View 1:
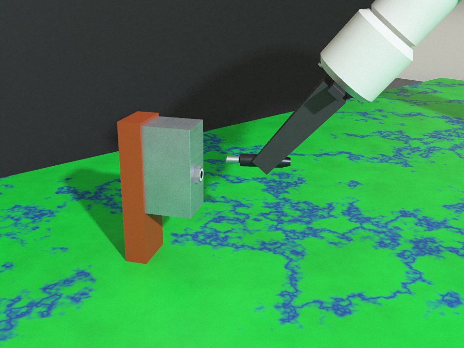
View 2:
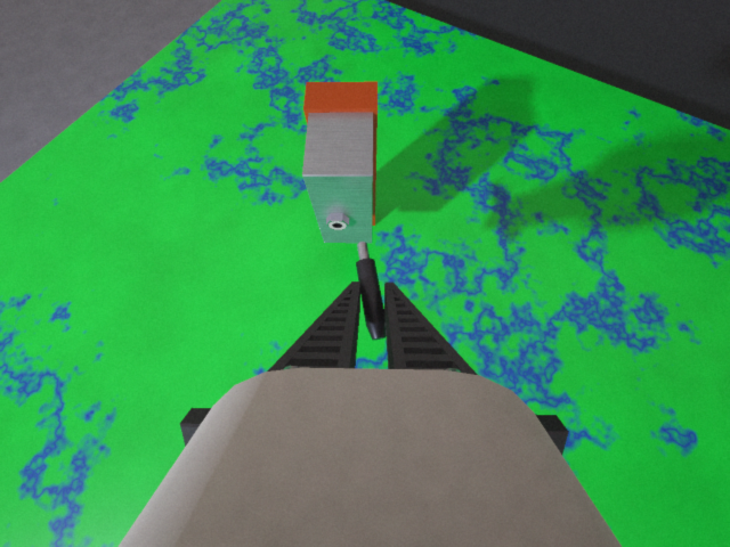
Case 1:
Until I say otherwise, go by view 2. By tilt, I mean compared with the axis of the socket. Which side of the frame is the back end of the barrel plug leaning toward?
Right
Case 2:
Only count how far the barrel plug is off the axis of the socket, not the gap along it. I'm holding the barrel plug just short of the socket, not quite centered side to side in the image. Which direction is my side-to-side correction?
Leftward.
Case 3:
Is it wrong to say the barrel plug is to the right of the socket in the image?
No
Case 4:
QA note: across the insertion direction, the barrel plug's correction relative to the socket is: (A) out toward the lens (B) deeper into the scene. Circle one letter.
B
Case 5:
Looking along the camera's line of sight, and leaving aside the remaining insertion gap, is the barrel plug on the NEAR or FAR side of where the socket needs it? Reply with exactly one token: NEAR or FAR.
NEAR
